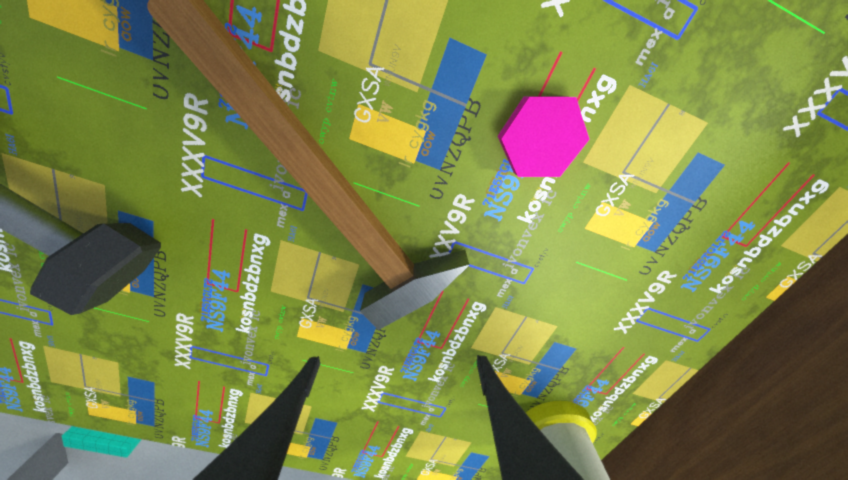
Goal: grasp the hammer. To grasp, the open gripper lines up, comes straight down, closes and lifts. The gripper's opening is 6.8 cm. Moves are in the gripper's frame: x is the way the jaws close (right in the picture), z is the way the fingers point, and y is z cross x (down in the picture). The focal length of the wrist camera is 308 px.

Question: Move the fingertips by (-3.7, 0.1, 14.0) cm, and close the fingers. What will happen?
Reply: It swings in the fingers, since they grip too far from its center of mass.

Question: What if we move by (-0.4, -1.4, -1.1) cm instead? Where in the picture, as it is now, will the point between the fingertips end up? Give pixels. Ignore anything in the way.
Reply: (384, 354)

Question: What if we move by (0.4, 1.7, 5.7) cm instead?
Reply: (411, 306)
